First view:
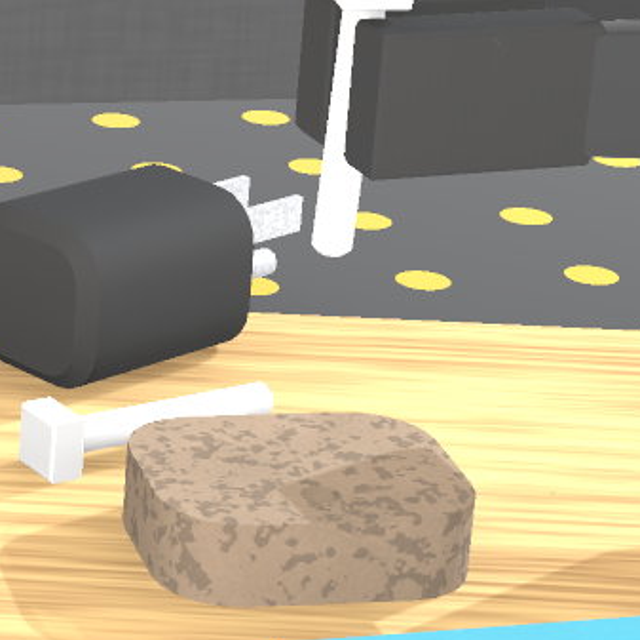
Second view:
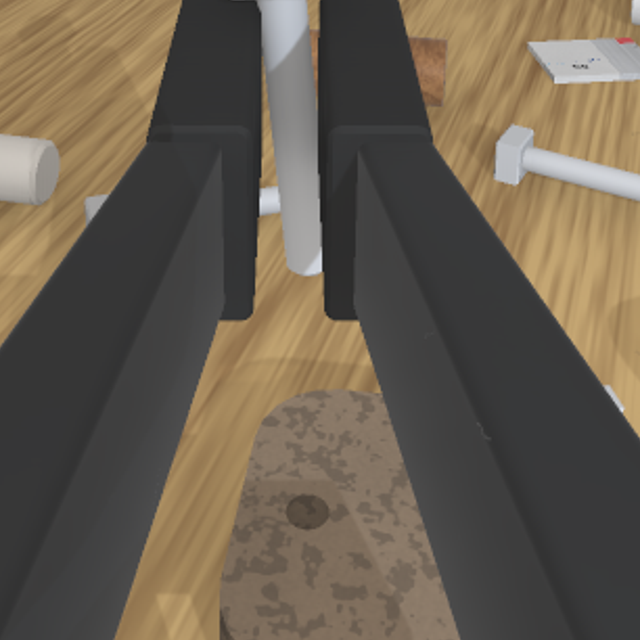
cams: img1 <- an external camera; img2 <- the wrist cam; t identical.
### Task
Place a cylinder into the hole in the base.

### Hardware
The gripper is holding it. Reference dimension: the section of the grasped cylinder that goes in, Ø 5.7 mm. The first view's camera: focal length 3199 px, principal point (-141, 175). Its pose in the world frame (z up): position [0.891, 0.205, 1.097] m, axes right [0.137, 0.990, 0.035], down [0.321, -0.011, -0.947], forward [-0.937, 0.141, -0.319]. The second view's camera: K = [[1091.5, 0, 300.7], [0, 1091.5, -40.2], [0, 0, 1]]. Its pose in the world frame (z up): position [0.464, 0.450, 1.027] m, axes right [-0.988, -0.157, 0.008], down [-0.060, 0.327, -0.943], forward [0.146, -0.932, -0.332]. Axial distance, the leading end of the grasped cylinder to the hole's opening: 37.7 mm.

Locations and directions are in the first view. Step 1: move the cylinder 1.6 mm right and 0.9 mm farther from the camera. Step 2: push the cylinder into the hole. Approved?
Not yet. Swing the cylinder's back end 3 deg left and 5 deg farther from the camera, pivoting on its tip. Then make that move, and slide it straight in.
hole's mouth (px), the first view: (321, 494)
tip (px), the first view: (331, 250)
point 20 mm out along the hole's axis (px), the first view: (332, 366)
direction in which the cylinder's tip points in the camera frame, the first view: [-0.06, 0.91, 0.41]
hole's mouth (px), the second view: (307, 511)
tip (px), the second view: (309, 266)
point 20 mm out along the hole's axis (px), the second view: (309, 391)
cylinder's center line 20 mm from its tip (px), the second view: (294, 124)
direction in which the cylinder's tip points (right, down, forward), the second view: [0.09, 0.94, 0.33]
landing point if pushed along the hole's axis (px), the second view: (307, 501)
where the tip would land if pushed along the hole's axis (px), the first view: (309, 495)
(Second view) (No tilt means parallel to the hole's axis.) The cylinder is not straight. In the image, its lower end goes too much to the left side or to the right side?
right
